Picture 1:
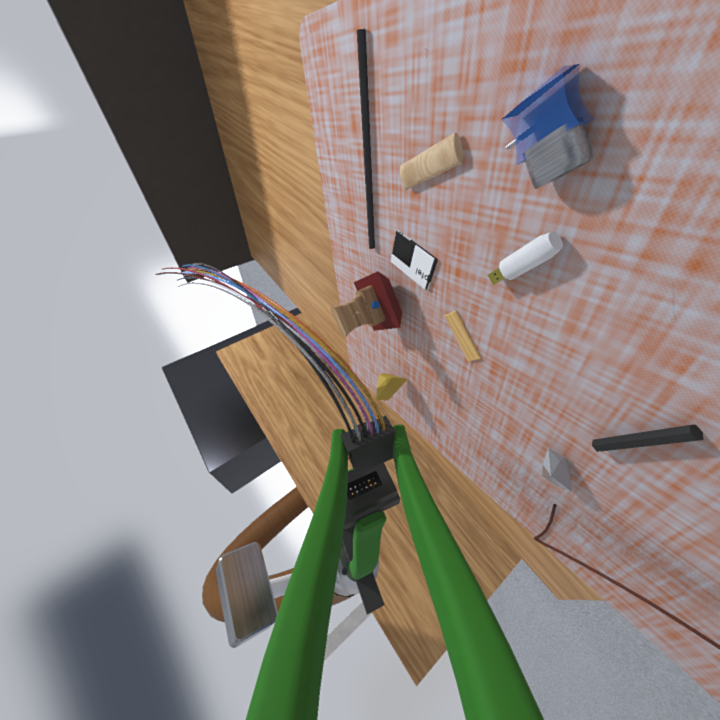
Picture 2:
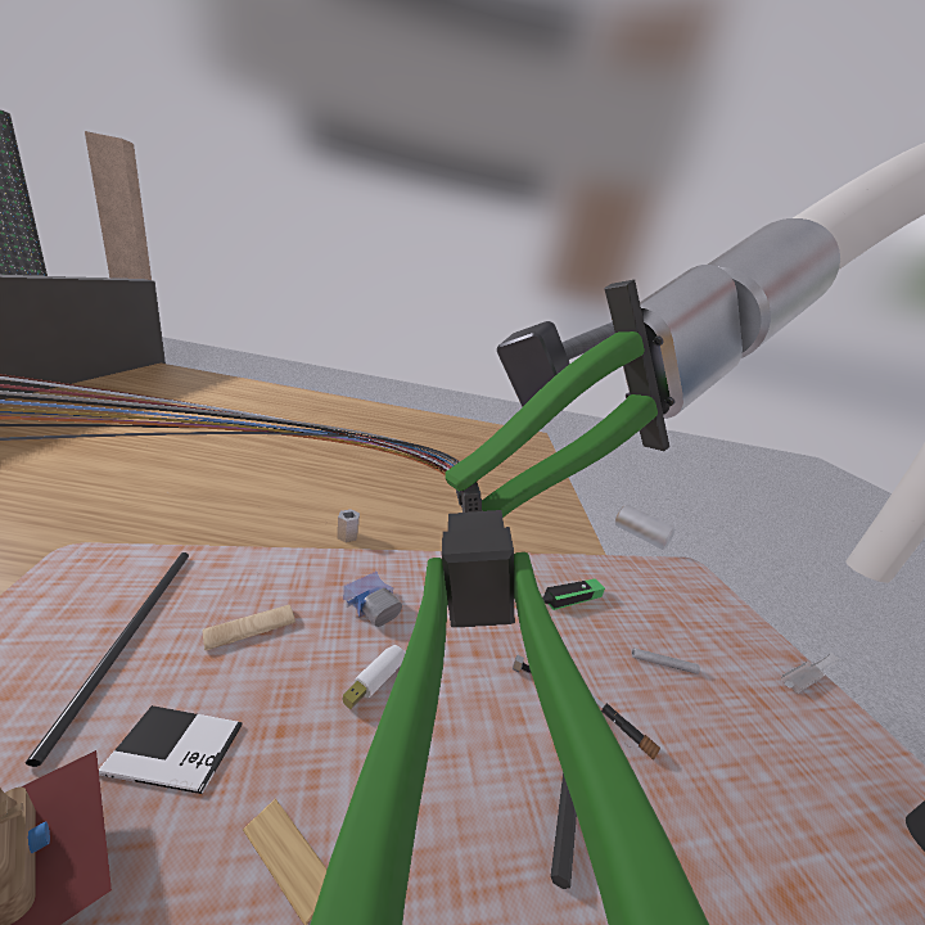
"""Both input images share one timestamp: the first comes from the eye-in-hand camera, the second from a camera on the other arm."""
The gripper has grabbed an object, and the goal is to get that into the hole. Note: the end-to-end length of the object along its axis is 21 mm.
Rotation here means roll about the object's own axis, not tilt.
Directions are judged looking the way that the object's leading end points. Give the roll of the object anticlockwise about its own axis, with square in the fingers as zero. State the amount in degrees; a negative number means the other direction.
19.9
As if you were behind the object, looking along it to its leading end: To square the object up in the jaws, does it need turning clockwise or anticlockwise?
clockwise
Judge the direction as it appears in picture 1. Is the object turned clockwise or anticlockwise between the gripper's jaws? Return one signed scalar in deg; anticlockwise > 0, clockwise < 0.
19.9
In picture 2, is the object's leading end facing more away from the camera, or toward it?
toward
